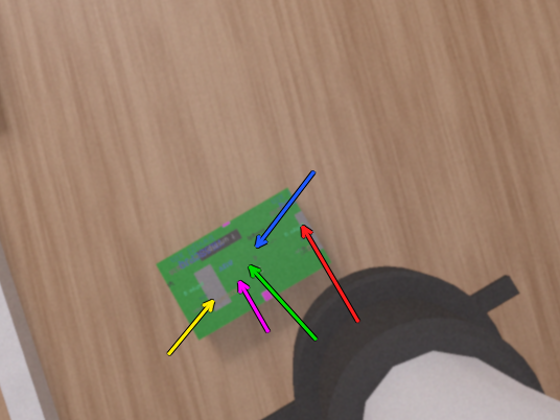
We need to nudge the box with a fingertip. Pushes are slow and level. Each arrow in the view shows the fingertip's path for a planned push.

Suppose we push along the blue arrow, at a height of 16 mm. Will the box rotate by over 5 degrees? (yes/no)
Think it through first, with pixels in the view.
The push goes from [313, 172] to [257, 245].
In the view, it goes mostly down.
The center of mass is at [245, 262].
The push's line passes through the center of mass.
Pushing down, through the center of mass, slides it with almost no turn.
Answer: no
